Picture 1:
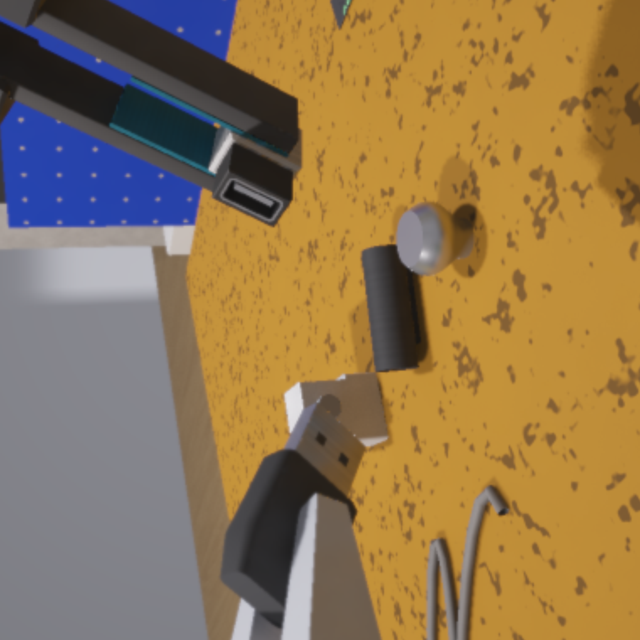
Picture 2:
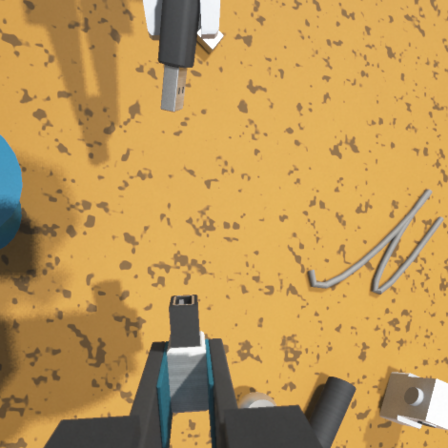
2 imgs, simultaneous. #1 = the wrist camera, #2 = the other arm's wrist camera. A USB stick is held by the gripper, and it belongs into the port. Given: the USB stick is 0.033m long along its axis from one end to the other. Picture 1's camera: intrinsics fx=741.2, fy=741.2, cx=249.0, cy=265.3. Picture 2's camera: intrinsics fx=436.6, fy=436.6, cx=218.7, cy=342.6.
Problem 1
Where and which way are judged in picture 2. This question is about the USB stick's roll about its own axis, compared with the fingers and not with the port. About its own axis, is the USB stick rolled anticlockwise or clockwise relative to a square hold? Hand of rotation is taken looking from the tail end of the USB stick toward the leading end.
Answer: Clockwise
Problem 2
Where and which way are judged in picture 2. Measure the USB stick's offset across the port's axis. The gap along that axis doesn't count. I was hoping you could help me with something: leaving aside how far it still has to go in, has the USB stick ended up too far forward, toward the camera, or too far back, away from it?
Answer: back
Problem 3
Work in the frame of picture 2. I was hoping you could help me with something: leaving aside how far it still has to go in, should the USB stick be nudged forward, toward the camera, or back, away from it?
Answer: forward
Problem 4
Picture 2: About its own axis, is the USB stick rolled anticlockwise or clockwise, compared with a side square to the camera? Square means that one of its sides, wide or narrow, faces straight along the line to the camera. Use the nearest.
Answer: Clockwise
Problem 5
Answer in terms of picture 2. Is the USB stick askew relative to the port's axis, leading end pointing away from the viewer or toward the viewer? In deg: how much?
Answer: Away, 17°
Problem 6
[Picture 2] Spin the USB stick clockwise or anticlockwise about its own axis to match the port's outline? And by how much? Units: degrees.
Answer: Anticlockwise, 11°
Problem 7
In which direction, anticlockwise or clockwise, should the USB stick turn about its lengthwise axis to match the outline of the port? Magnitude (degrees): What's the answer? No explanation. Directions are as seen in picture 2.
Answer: Anticlockwise, 11°
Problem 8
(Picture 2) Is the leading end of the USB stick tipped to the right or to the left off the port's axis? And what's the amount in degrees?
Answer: Left, 10°
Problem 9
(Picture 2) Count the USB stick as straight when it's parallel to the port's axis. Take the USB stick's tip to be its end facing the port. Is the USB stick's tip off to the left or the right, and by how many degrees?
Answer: The left, 10°
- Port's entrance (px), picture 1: (251, 200)
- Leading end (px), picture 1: (334, 427)
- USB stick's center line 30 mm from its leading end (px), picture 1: (268, 582)
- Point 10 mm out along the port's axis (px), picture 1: (249, 224)
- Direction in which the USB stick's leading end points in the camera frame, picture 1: [0.40, -0.58, 0.71]
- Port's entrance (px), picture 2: (183, 300)
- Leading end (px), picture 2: (172, 109)
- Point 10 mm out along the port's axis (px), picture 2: (181, 268)
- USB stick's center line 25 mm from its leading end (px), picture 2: (181, 12)
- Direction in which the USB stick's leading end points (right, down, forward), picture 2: [-0.17, 0.82, 0.55]
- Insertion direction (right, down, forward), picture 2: [0.04, 0.95, 0.31]
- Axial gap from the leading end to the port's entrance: 57.6 mm
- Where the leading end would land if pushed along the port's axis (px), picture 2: (183, 288)
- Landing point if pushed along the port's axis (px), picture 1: (326, 235)
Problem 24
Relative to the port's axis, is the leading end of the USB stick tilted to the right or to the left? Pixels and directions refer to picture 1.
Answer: Right
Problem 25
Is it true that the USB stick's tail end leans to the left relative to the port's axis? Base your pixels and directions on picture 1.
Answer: Yes
